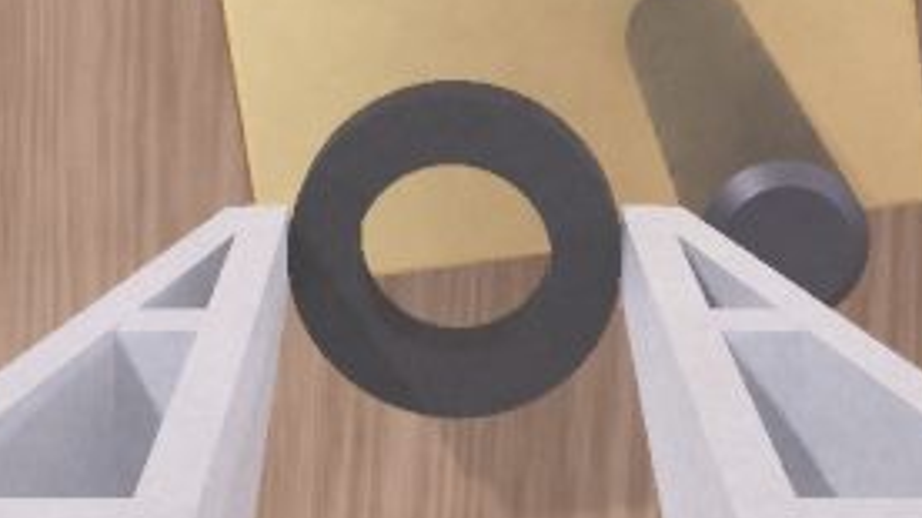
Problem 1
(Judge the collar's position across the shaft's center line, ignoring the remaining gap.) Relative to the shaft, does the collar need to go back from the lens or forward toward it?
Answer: Back from the lens, 6.8 mm.
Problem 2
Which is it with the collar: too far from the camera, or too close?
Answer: Too close to the camera, 6.8 mm.
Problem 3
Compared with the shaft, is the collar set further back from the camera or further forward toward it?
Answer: Further forward
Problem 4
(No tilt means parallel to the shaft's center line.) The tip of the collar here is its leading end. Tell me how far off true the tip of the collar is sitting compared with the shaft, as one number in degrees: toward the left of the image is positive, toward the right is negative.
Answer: -3.4°
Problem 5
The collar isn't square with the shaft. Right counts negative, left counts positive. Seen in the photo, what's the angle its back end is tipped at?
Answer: 3.4°
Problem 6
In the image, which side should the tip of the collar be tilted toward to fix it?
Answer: Left
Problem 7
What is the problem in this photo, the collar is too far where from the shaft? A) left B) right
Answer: A
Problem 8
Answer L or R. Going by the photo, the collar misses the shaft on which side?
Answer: L
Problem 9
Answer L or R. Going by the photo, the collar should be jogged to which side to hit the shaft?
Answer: R
